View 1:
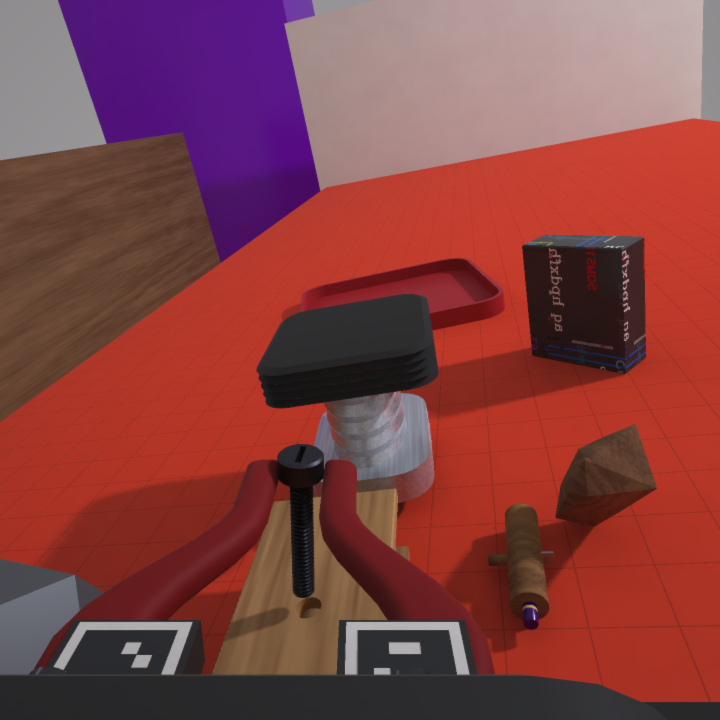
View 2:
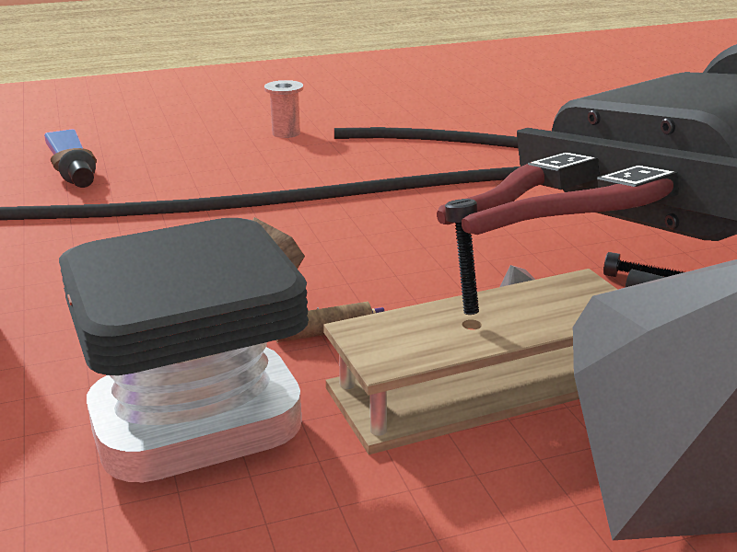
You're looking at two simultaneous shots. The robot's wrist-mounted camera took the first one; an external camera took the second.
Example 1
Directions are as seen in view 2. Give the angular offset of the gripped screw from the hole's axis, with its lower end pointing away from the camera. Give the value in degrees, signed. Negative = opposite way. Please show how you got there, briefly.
If it were straight, the gripped screw would be seen about 60° from end-on
It's seen about 70° from end-on
Its tail end leans 70 - 60 = 10° away from the camera, so its lower end points towards the camera
Final answer: -10

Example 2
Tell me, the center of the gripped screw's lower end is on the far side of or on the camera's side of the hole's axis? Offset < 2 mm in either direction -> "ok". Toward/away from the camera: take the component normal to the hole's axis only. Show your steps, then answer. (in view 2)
View 2: lower end at [471, 312], hole at [471, 324]
View 1: lower end at [303, 590], hole at [308, 607]
Let g be the gap along the axis, d the offset away from view 2's camera, and s the offset to the right in view 2
s ≈ -0.4 mm
In view 2 it looks 3.8 mm out along the axis: 0.86 g + 0.51 d = 3.8
In view 1 it looks 3.7 mm out along the axis: 0.74 g - 0.53 d - 0.42 s = 3.7
Solving: g = 4.6 mm, d = -0.3 mm
Final answer: ok

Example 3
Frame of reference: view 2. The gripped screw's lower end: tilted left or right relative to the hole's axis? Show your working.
Lower end at [471, 312]
30 mm back along its center line: [462, 218]
If it were straight, that would be at [476, 223]
The difference has a component of 14.1 px left
At about 3.39 px/mm, that's 14.1 / 3.39 = 4.2 mm
Its tail end leans asin(4.2 / 30) = 8° that way, so its lower end points right
Final answer: right
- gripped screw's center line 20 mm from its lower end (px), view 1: [302, 516]
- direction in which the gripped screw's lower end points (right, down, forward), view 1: [-0.02, 0.93, 0.36]
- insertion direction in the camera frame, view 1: [0.19, 0.91, 0.38]
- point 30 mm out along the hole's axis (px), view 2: [476, 237]
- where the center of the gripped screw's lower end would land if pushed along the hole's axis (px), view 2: [470, 325]
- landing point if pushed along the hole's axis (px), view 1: [308, 606]

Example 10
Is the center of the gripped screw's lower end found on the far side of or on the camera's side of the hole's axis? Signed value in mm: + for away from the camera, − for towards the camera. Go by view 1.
0.4
